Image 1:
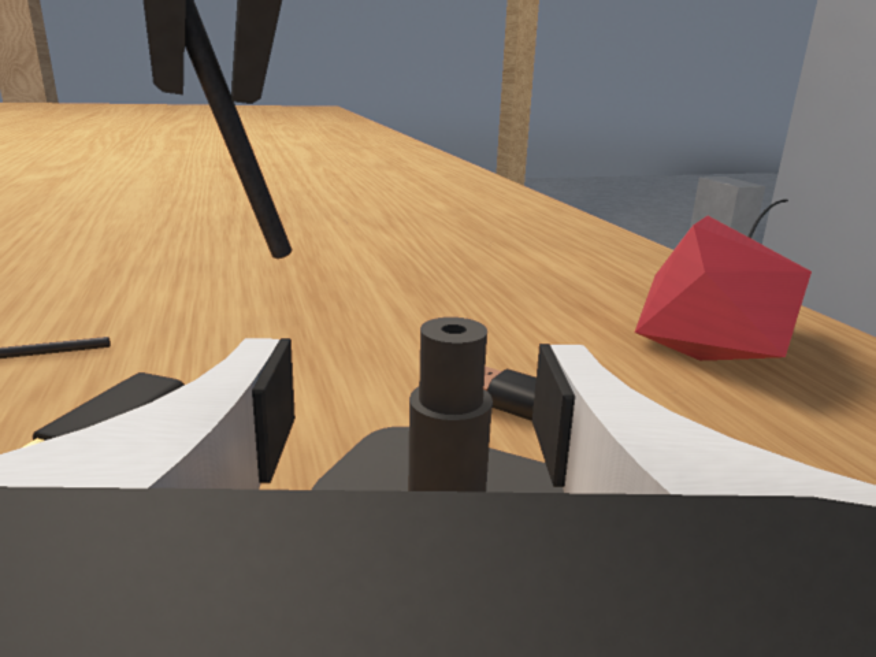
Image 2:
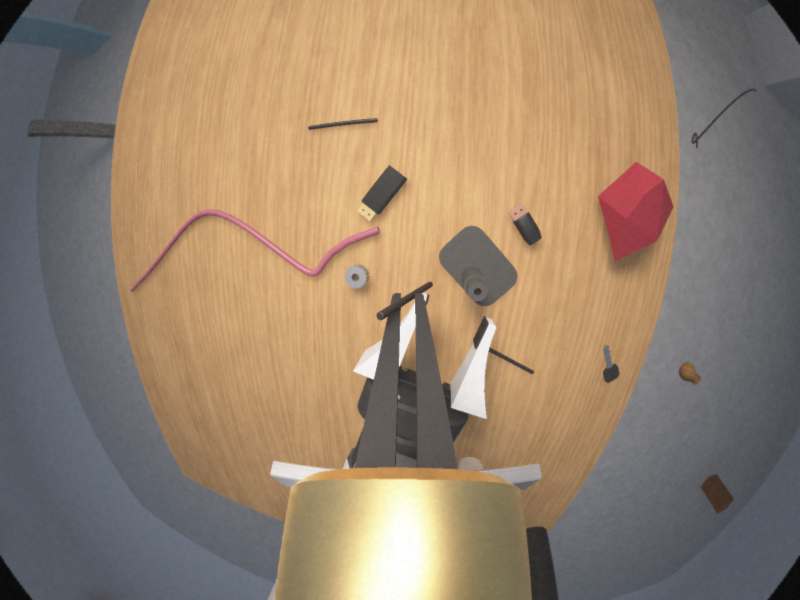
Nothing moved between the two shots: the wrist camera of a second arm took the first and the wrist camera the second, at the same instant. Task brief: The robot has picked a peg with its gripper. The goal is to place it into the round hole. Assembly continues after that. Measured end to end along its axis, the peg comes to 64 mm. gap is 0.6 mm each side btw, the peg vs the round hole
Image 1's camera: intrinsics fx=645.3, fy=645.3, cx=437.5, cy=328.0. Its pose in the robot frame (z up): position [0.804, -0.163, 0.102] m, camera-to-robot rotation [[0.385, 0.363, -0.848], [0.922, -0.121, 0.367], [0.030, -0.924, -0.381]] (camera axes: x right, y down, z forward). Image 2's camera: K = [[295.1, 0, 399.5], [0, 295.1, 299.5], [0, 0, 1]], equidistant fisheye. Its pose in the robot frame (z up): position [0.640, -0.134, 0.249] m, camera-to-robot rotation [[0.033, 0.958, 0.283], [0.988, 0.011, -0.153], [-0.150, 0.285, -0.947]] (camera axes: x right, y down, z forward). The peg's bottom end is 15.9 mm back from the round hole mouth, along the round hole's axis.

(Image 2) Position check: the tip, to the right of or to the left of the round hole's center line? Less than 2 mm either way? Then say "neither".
left
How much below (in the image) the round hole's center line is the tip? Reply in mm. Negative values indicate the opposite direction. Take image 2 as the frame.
-7.7
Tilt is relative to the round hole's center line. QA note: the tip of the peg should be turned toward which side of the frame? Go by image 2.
Left
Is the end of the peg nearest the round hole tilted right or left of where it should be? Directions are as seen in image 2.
right
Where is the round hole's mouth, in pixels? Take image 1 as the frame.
[453, 329]
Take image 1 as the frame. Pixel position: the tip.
[283, 255]
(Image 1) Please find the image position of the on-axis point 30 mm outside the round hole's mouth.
[460, 181]
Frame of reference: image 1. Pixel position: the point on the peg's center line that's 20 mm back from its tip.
[241, 152]
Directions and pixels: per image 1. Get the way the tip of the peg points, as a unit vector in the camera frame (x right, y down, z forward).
[0.25, 0.84, 0.48]
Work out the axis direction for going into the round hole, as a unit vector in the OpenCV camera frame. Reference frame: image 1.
[-0.03, 0.92, 0.38]
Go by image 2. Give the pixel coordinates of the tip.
[430, 284]
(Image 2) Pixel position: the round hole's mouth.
[477, 291]
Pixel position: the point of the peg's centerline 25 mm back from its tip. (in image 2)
[414, 294]
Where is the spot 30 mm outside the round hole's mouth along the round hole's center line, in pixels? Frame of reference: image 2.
[482, 304]
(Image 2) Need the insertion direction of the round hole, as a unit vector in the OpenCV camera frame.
[0.15, -0.28, 0.95]
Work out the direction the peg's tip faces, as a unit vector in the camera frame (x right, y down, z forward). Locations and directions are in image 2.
[0.44, -0.27, 0.86]
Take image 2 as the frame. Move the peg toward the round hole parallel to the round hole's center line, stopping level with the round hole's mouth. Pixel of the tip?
[431, 278]
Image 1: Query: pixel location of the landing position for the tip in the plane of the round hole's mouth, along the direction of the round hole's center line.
[288, 332]
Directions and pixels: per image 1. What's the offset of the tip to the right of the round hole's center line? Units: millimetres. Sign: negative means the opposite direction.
-33.3
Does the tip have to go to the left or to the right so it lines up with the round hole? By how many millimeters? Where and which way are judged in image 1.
33.3 mm right
